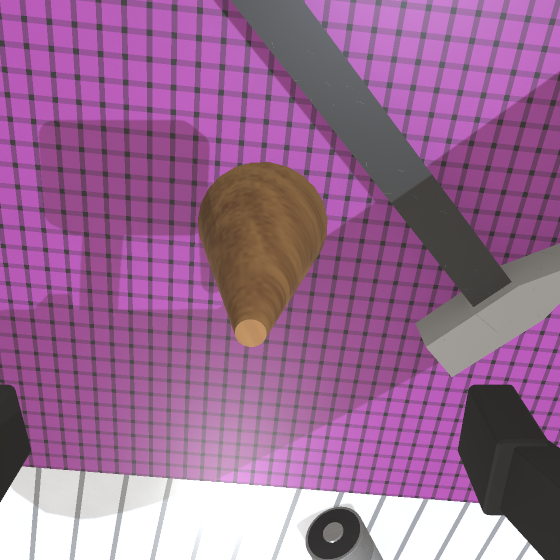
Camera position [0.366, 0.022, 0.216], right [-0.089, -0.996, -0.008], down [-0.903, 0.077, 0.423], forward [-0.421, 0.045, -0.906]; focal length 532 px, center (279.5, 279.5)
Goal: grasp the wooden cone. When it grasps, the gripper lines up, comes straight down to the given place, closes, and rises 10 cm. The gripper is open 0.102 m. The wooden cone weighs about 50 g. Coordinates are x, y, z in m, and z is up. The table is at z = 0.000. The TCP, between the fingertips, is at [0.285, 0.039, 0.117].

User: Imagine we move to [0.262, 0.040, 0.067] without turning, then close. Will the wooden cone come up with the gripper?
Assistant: No

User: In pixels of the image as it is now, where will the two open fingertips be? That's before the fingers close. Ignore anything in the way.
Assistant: [105, 374] and [408, 374]
